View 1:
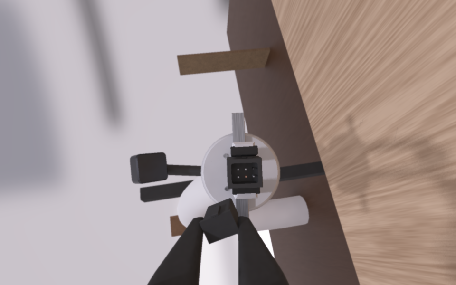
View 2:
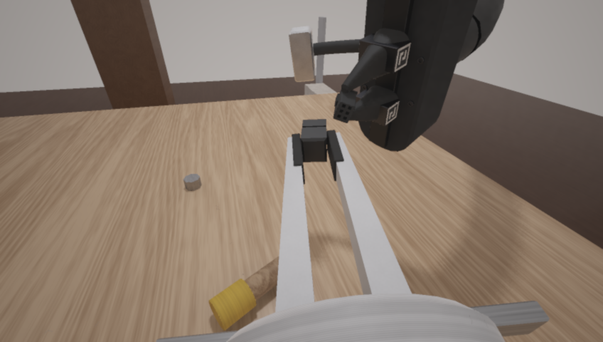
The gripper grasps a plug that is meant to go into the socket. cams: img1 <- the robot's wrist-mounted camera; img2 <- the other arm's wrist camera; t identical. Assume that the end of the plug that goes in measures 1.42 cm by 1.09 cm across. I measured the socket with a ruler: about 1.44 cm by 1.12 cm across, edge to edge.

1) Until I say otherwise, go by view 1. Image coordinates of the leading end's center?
(223, 211)
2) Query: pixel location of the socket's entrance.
(244, 173)
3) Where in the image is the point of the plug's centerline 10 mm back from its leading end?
(221, 219)
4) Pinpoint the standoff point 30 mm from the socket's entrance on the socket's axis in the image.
(248, 182)
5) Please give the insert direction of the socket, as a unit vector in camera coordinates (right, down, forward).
[0.02, 0.00, 1.00]
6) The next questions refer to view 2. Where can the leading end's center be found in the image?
(343, 113)
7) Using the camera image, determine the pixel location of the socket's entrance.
(315, 131)
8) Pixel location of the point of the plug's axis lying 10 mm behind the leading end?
(344, 105)
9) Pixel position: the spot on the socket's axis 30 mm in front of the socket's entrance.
(316, 110)
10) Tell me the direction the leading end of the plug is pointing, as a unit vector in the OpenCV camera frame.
[-0.18, 0.68, -0.71]
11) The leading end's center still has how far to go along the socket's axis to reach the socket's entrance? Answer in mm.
1 mm
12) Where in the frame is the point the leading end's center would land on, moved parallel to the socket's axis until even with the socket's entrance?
(344, 114)
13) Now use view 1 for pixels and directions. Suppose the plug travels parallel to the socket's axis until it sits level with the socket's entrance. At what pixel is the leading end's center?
(223, 210)
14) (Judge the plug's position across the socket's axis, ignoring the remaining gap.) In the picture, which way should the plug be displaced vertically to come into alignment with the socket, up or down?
Up
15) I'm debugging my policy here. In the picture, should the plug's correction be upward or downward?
Upward
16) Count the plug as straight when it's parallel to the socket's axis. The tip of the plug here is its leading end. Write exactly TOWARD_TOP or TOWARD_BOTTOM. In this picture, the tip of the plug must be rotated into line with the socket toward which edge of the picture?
TOWARD_BOTTOM
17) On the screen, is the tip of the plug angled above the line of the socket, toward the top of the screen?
Yes
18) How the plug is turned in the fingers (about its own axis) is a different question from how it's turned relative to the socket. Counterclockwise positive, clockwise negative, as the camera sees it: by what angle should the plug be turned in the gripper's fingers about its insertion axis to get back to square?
-20°
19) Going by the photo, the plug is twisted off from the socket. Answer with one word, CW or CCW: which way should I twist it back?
CW
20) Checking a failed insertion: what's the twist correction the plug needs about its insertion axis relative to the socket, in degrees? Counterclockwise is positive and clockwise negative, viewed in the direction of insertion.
-20°
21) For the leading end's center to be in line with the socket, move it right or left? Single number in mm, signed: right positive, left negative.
12
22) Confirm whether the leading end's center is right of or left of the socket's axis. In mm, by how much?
12 mm left
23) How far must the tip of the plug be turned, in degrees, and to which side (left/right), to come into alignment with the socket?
3 degrees, left
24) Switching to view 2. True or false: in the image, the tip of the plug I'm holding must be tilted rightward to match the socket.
True
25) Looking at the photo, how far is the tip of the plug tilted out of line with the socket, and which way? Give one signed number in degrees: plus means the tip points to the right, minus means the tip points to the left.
-7°
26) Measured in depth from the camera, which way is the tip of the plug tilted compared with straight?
Away from the camera
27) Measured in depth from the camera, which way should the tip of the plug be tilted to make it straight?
Toward the camera
